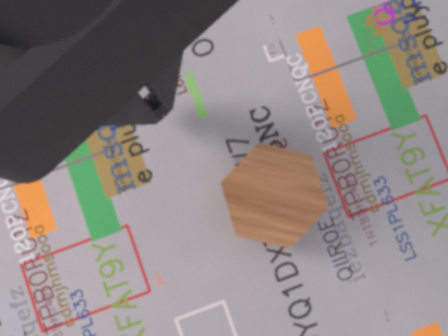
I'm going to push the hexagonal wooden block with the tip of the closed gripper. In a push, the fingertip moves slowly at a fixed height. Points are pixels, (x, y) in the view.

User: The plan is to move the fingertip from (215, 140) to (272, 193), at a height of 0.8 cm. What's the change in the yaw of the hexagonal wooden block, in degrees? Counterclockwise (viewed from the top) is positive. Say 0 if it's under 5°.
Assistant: 0
